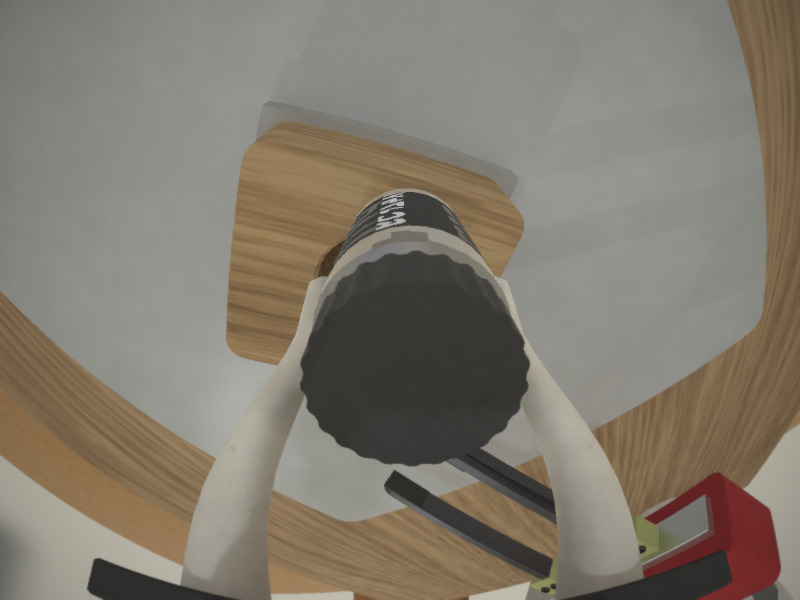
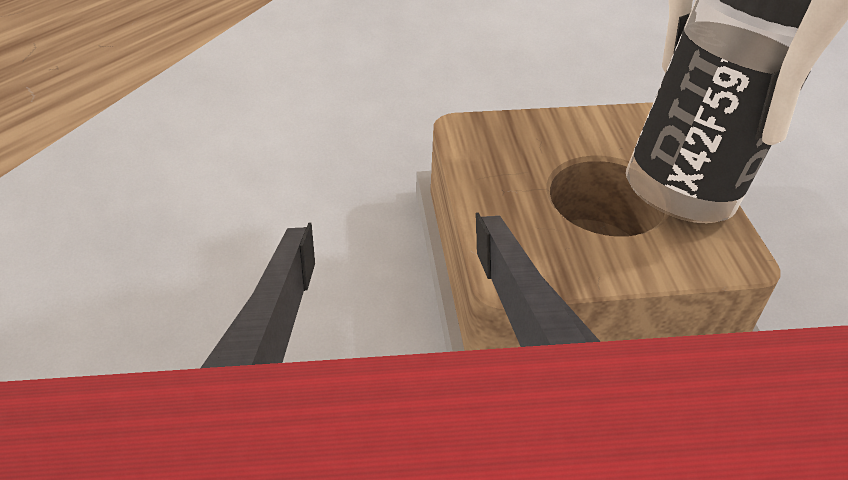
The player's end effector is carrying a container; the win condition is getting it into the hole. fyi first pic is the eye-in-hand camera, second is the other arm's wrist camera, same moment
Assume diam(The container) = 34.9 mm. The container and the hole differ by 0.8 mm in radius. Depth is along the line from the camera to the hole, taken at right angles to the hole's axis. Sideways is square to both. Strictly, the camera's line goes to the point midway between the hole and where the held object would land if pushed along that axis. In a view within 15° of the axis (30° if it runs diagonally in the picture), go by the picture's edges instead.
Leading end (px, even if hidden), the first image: (406, 243)
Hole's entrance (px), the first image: (370, 284)
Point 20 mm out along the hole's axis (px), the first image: (370, 321)
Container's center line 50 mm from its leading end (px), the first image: (411, 317)
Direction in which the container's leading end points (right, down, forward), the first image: [0.00, -0.42, 0.91]
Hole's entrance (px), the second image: (608, 193)
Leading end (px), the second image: (678, 193)
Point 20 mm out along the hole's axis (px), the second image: (621, 142)
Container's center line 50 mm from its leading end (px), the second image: (749, 41)
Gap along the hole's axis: 0.0034 m
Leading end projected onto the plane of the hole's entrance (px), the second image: (675, 201)
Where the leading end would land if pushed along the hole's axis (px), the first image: (405, 238)
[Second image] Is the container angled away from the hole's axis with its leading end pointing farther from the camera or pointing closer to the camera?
Closer
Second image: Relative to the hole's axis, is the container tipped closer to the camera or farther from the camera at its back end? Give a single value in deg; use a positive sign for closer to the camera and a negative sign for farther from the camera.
-11
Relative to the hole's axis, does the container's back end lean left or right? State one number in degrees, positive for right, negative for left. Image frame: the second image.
6
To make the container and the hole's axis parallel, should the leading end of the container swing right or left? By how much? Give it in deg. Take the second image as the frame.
Right, 6°
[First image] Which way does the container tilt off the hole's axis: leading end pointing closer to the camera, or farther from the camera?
Farther
